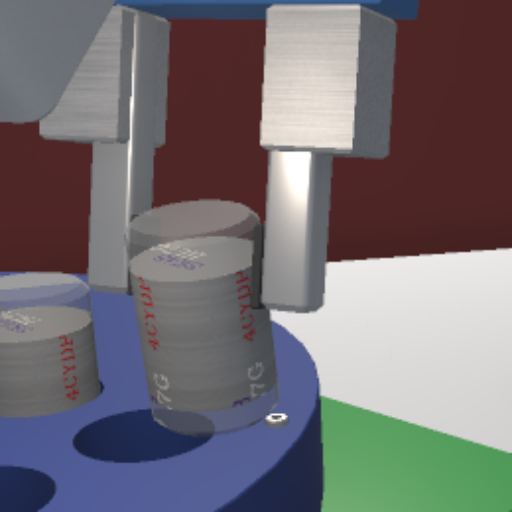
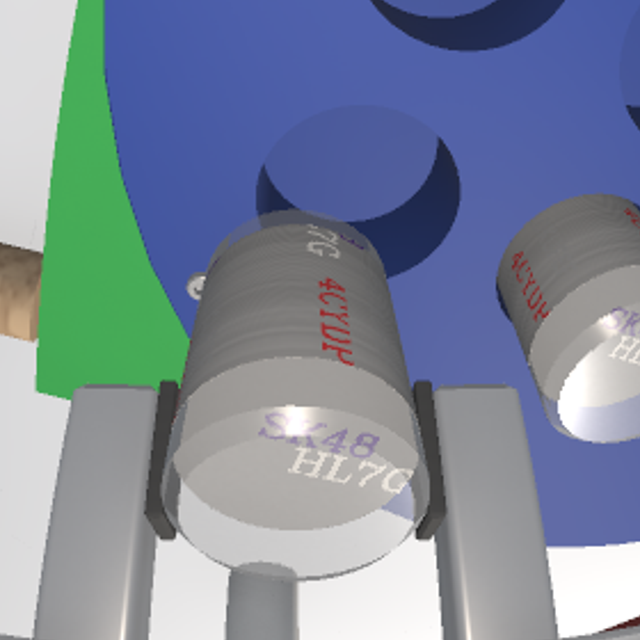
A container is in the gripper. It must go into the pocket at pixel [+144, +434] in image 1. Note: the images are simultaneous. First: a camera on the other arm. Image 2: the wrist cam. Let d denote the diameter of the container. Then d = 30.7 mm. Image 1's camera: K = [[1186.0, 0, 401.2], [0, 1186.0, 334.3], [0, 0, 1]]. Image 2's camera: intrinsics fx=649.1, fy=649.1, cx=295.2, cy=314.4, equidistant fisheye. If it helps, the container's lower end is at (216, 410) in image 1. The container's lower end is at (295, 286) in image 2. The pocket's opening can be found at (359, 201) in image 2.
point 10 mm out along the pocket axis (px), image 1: (141, 394)
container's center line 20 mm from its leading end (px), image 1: (206, 334)
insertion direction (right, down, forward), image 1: [0.02, 0.95, 0.31]
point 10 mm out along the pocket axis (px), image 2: (364, 235)
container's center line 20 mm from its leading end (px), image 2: (295, 359)
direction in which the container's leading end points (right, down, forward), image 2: [0.00, -0.56, 0.83]
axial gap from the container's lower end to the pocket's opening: 1.5 mm
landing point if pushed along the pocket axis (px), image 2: (295, 281)
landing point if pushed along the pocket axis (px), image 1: (217, 415)

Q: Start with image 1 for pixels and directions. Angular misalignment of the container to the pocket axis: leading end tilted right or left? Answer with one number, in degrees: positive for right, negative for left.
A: 3

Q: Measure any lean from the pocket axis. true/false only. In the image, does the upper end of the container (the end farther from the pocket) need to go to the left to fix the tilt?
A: false

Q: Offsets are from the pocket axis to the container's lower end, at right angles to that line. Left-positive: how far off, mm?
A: -17.3 mm

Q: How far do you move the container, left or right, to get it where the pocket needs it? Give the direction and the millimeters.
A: 17.3 mm left

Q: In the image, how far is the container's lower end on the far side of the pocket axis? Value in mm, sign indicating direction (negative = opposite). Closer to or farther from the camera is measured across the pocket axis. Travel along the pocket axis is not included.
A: 7.4

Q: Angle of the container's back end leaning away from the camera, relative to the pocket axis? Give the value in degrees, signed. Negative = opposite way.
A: -5

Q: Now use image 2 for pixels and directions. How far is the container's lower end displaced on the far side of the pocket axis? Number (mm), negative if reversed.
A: 15.0

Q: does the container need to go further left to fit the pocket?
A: no

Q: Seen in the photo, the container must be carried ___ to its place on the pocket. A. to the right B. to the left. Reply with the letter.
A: A
